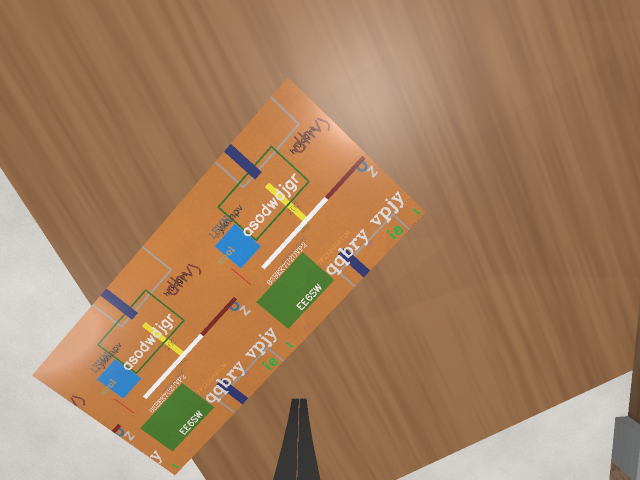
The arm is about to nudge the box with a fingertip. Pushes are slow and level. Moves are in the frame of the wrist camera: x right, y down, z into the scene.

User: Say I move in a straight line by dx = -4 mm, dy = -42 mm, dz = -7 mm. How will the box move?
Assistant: It slides, and turns counterclockwise by about 15° (seen from above).

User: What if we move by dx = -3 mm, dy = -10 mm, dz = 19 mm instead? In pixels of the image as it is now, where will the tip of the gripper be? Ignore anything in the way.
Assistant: (295, 357)

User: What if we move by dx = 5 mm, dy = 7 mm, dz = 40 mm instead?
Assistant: (314, 376)

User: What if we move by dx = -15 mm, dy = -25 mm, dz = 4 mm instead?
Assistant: (258, 329)

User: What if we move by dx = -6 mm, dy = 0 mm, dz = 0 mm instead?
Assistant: (281, 405)
